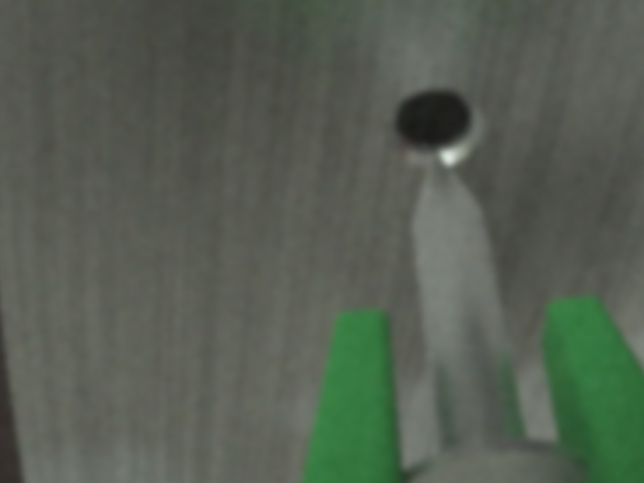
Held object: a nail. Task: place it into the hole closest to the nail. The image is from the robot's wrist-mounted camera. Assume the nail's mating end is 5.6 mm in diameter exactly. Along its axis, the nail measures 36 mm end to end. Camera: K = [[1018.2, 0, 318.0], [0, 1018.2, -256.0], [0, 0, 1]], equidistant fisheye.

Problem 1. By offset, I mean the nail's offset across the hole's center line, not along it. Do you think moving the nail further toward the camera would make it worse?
No
